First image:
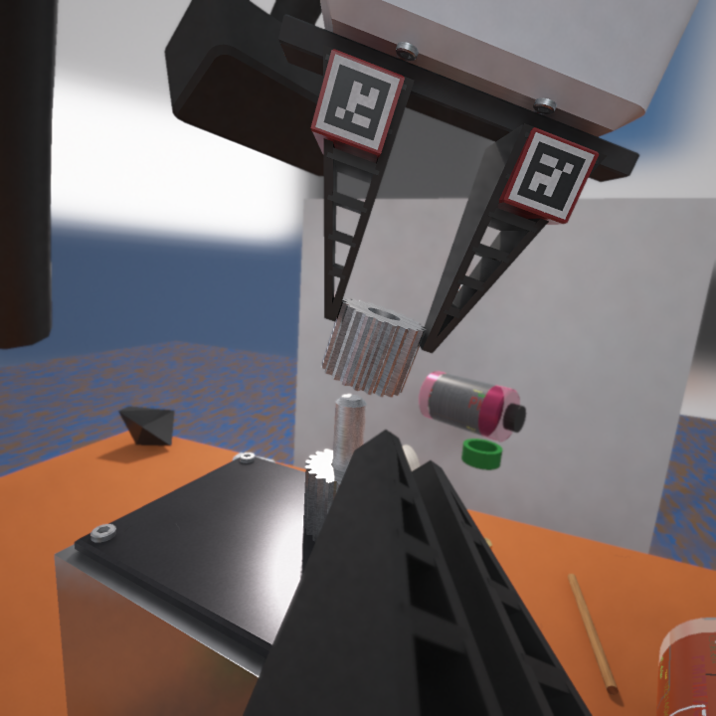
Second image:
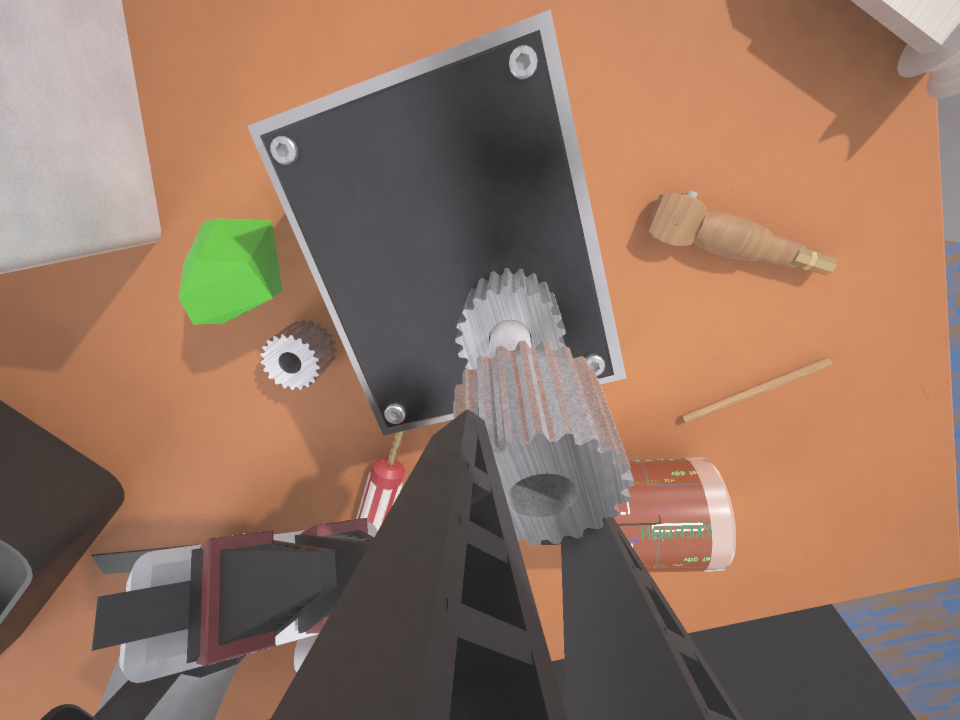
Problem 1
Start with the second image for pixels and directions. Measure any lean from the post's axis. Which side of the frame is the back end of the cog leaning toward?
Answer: Right
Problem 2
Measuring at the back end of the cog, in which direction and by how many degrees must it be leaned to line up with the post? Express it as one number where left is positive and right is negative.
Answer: +5°
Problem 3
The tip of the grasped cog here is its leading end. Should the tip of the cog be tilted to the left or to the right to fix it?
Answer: The tip should be tilted to the right.
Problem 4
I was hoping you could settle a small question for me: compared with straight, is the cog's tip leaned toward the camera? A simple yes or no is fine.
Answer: Yes
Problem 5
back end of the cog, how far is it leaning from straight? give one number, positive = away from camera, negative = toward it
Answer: +15°
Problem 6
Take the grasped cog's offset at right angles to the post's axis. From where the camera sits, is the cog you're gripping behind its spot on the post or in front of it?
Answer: Behind
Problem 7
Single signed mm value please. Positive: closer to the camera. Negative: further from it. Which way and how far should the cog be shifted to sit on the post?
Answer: 1.0
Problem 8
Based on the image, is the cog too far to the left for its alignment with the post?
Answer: No
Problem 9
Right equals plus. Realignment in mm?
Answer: -3.2 mm
